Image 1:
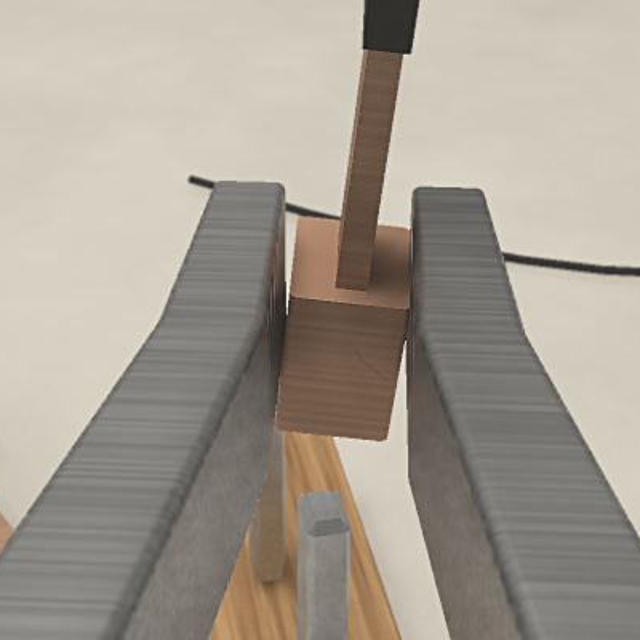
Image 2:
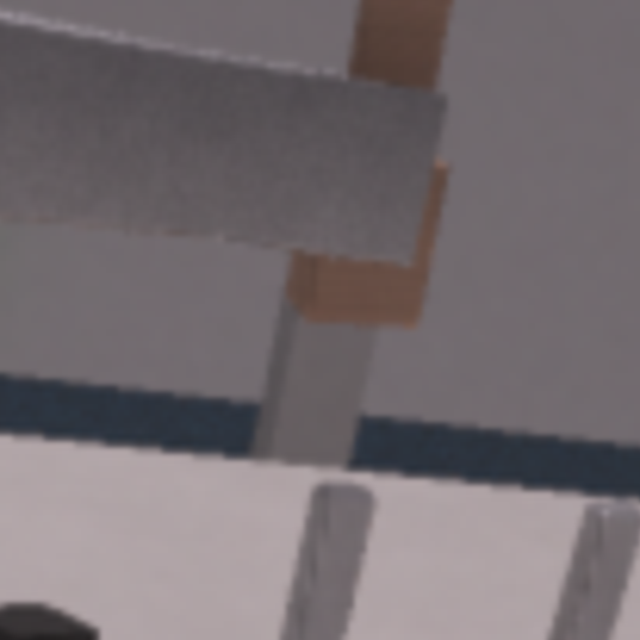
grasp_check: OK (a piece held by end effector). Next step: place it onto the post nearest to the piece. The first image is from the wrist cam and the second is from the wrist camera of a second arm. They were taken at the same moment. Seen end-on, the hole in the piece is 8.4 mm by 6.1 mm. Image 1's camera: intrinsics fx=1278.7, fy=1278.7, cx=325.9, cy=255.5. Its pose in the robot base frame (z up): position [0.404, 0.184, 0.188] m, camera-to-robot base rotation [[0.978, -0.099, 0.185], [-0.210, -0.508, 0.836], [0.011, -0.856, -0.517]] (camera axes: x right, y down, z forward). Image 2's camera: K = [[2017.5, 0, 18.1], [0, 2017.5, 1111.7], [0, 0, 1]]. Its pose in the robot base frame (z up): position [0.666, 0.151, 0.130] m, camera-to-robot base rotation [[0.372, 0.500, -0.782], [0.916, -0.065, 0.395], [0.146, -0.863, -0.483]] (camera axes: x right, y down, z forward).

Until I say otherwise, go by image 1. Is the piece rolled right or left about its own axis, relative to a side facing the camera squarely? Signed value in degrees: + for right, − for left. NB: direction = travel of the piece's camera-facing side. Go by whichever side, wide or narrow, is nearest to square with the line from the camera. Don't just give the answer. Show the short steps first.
Across its leading end, its midline runs from (278, 387) to (387, 399)
Square to the camera, that would run from (279, 385) to (387, 401)
So it's rolled about 3° right
So: 3
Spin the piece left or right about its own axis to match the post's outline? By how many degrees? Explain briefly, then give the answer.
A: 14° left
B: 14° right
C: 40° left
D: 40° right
Across its leading end, its midline runs from (278, 387) to (387, 399)
Matched to the post, that would run from (279, 396) to (386, 389)
So it's rolled about 14° left
So: B
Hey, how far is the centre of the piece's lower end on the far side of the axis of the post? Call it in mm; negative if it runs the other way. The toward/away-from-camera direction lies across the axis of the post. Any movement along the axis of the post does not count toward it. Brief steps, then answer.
Image 1: leading end at (333, 393), post at (323, 505)
Image 2: leading end at (350, 312), post at (346, 485)
Let g be the gap along the axis, d the offset away from image 1's camera, and s the offset to the right in image 1
s ≈ 1.0 mm
In image 1 it looks 12.5 mm out along the axis: 0.74 g + 0.67 d = 12.5
In image 2 it looks -4.2 mm across the axis (right is positive): 0.94 d + 0.34 s = -4.2
Solving: g = 21.3 mm, d = -4.8 mm
So: -4.8
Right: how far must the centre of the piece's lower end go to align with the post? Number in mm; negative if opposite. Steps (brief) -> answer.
Leading end at (333, 393), post at (323, 505)
Gap along the axis ≈ 21.3 mm
Pushed straight on, it lands at (330, 532)
Its miss has a component of 7.7 px right
Scale that way ≈ 8.05 px/mm
Offset = 7.7 / 8.05 = 1.0 mm
So: -1.0
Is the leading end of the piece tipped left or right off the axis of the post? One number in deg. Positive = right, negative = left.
-5
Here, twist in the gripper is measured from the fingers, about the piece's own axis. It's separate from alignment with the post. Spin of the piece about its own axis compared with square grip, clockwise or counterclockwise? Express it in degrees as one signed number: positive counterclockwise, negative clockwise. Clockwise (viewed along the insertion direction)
0
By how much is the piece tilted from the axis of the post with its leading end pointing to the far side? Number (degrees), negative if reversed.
4
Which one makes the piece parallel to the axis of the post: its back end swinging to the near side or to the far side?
Far side
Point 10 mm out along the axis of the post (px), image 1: (324, 443)
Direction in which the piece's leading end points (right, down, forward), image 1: [-0.11, 0.81, 0.58]
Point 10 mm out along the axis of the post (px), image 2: (363, 407)
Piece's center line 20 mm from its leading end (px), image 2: (381, 141)
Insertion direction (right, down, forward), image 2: [-0.15, 0.86, 0.48]
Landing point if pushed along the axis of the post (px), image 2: (314, 482)
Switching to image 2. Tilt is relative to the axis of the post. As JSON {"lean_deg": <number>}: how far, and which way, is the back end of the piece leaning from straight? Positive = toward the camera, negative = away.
{"lean_deg": 7}
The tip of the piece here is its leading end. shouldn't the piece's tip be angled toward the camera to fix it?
yes
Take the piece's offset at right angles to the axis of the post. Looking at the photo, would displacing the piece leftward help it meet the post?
No
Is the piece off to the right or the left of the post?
It's off to the left.
